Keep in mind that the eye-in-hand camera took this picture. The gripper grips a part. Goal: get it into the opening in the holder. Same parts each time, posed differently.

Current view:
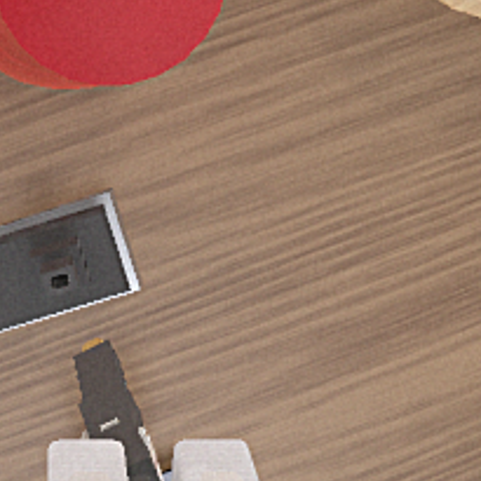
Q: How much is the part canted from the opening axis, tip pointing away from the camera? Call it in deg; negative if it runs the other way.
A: 1
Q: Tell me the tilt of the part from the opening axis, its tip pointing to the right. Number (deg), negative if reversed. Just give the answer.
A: -4
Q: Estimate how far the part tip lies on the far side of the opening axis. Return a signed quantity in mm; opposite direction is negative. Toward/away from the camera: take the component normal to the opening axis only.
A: -1
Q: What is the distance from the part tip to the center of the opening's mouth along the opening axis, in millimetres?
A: 39 mm

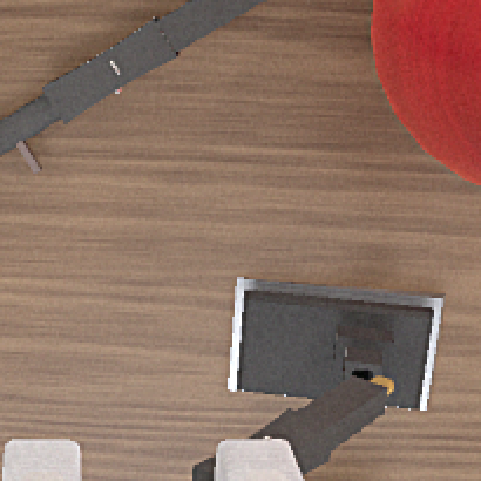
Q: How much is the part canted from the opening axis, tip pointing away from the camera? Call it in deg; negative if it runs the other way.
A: 6
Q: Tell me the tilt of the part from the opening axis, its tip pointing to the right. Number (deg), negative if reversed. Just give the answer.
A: 28
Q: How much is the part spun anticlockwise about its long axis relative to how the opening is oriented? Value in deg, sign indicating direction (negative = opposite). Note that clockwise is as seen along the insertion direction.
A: 0
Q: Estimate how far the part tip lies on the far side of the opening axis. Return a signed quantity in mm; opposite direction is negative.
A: -4
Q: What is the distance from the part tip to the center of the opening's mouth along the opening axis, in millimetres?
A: 13 mm

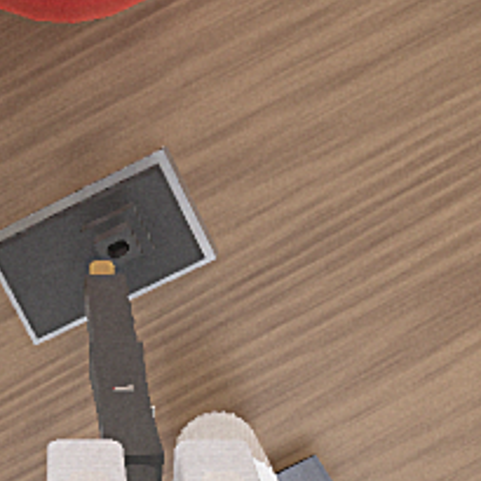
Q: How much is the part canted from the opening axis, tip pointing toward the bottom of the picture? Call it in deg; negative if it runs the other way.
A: -21
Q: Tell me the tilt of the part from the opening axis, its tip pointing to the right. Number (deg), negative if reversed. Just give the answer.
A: -6
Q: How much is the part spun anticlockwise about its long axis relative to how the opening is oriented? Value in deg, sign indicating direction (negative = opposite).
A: -28
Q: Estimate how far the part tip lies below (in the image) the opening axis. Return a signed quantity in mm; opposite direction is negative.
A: 1
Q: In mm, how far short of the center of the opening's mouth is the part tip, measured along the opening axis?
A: Can't tell exactly when looking along the axis: roughly 9 to 29 mm. A side view would help.

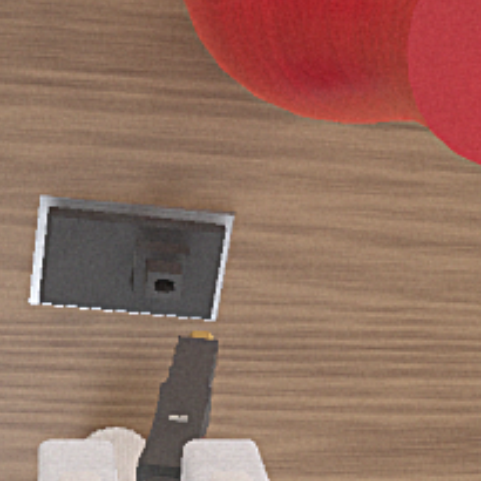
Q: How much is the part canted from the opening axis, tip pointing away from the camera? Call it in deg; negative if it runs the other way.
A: 4
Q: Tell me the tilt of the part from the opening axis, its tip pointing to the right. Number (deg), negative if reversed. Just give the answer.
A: 12
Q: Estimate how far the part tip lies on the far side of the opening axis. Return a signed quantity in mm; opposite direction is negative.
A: 2
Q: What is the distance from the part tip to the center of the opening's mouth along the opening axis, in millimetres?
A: 24 mm

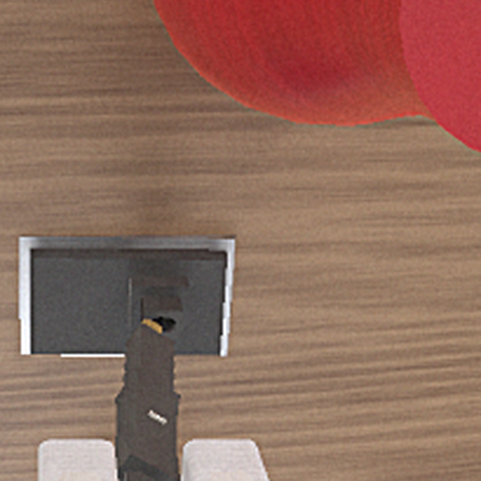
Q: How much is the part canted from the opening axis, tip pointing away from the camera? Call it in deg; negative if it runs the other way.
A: -1
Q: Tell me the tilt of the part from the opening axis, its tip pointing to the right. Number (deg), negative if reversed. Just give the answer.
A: 6
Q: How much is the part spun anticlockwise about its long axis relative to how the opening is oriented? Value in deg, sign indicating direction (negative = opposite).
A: -31
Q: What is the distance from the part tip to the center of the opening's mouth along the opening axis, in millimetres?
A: 0 mm

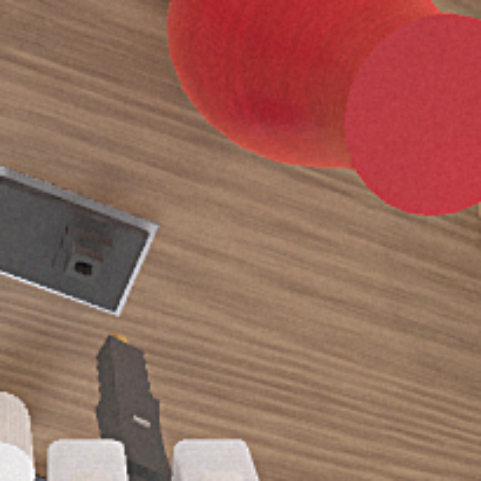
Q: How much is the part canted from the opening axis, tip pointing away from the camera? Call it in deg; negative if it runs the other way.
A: 0
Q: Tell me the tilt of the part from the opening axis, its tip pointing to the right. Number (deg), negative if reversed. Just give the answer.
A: 0
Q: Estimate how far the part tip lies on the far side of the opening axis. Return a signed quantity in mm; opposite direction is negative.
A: -2
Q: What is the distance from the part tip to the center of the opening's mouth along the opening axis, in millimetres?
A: 45 mm

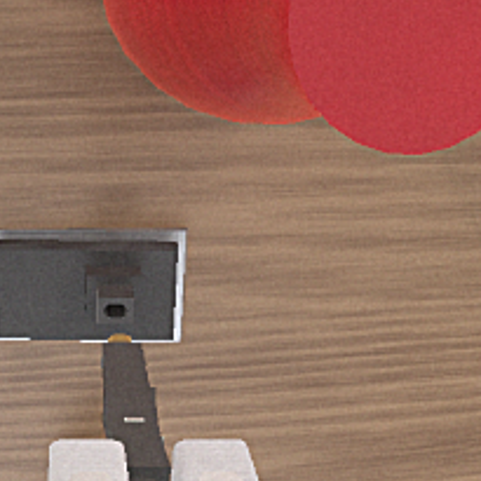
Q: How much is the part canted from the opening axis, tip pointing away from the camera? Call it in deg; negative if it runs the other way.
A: 0
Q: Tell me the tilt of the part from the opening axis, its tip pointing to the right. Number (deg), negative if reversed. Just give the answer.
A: 0
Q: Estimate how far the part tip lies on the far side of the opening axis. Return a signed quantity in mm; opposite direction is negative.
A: 0
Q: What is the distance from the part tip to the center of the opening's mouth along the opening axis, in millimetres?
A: 15 mm

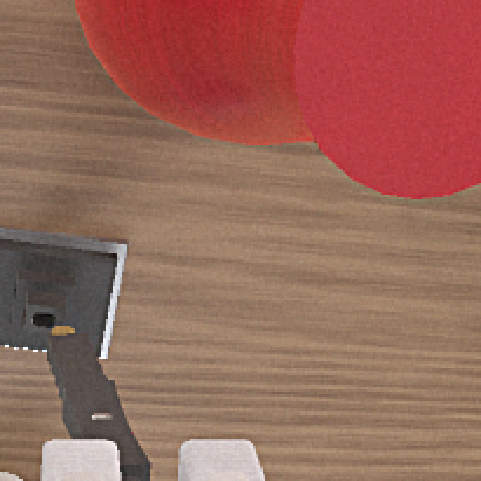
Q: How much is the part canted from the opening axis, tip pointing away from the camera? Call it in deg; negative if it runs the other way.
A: -2
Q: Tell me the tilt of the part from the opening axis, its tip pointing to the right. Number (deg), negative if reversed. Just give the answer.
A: -7
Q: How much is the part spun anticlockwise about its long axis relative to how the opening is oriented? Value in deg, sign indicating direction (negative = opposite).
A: 8
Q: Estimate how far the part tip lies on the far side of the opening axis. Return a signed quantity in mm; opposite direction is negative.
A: 1
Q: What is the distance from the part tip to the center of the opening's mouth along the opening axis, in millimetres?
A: 3 mm
